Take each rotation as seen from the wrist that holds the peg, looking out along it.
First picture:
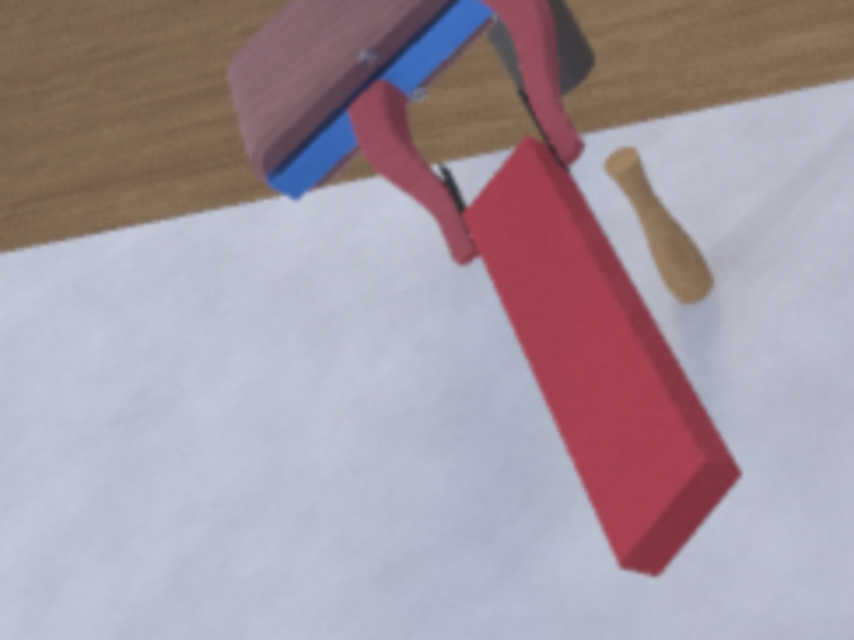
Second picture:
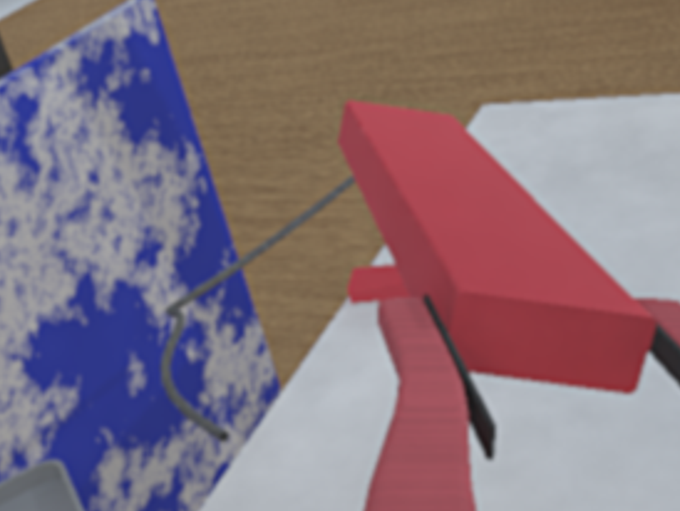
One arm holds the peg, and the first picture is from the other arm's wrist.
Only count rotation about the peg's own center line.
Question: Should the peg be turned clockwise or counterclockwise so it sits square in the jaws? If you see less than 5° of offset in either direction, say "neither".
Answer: Counterclockwise
